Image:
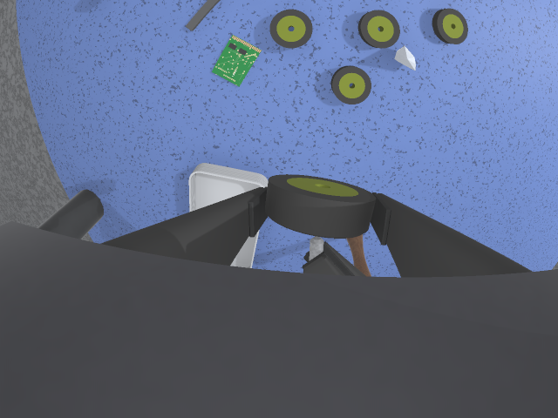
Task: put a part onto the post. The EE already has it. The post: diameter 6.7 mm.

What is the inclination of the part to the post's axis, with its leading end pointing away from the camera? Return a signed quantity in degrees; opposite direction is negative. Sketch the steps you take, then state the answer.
Leading end at (317, 217)
10 mm back along its center line: (321, 195)
If it were straight, that would be at (318, 196)
The difference has a component of 0.7 px away from the camera
At about 0.72 px/mm, that's 0.7 / 0.72 = 1.0 mm
Its back end leans asin(1.0 / 10) = 6° that way, so its leading end points towards the camera
Answer: -6
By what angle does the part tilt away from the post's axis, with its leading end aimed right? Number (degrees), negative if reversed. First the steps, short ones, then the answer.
Leading end at (317, 217)
10 mm back along its center line: (321, 195)
If it were straight, that would be at (318, 196)
The difference has a component of 3.1 px right
At about 2.27 px/mm, that's 3.1 / 2.27 = 1.4 mm
Its back end leans asin(1.4 / 10) = 8° that way, so its leading end points left
Answer: -8
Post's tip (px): (317, 238)
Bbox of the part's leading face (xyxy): [264, 201, 368, 239]
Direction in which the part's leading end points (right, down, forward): [-0.13, 0.94, 0.30]
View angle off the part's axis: 72 degrees
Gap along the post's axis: 11.7 mm
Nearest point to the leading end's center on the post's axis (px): (318, 215)
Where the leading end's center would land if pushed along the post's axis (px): (316, 239)
